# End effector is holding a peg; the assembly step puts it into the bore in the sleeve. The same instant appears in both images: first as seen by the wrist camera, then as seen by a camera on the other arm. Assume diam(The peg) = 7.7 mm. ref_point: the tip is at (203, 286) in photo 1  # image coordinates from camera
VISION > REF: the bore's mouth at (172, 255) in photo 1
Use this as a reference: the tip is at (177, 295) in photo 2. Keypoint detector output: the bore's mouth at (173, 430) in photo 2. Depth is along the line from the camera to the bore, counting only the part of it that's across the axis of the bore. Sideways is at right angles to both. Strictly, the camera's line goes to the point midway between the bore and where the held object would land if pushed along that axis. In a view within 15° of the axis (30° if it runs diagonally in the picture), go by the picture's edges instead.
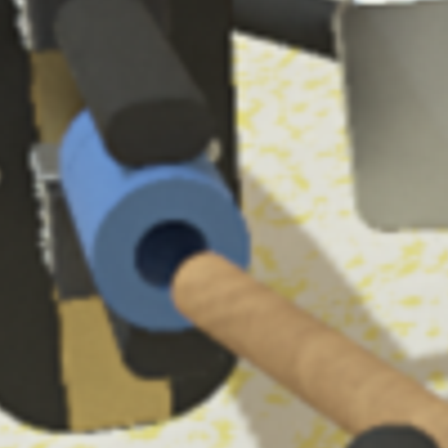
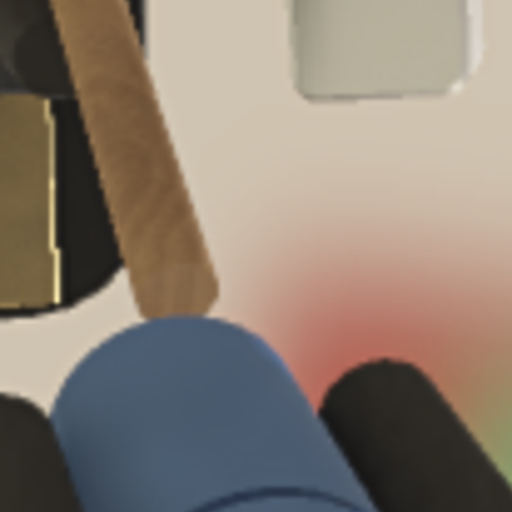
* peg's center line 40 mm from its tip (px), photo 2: (100, 43)
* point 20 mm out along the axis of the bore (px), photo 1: (201, 319)
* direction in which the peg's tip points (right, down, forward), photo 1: [-0.46, -0.38, 0.81]
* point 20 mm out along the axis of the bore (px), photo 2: (122, 321)
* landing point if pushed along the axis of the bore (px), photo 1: (167, 210)
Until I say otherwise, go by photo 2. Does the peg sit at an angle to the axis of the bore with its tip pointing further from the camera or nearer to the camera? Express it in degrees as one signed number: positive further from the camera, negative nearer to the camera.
16
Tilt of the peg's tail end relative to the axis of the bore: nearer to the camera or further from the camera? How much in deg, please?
nearer, 16 deg
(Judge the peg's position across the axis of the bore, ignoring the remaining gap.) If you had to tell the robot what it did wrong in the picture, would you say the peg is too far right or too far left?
I'd say it's too far right.
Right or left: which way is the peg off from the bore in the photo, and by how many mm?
Right, 5 mm
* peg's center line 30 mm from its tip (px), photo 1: (350, 386)
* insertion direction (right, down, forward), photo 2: [0.05, 0.44, -0.89]
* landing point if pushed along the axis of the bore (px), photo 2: (248, 425)
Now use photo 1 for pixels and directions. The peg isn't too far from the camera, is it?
No, it isn't.
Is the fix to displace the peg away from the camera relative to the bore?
Yes
